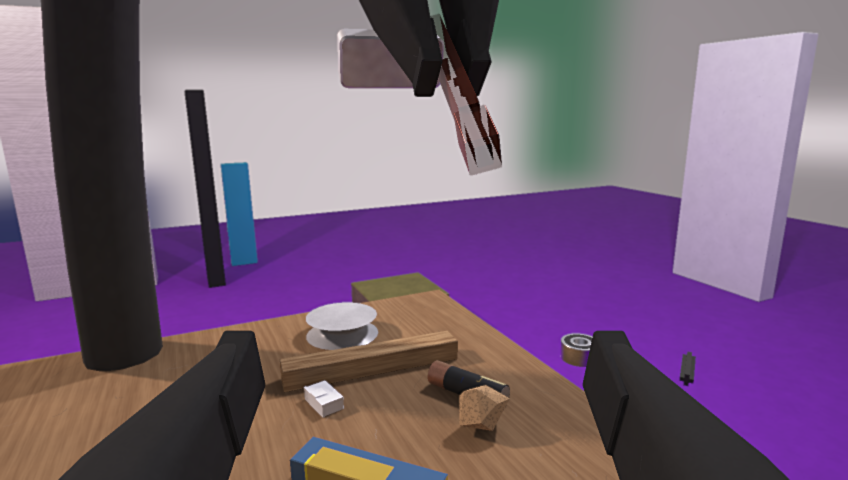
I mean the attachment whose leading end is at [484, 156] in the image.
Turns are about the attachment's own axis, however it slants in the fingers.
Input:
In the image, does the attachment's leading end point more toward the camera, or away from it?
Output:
Toward
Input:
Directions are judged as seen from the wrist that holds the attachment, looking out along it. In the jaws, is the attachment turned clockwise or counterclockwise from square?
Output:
Clockwise
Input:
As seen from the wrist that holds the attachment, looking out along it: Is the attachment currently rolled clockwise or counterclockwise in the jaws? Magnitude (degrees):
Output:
Clockwise, 17°
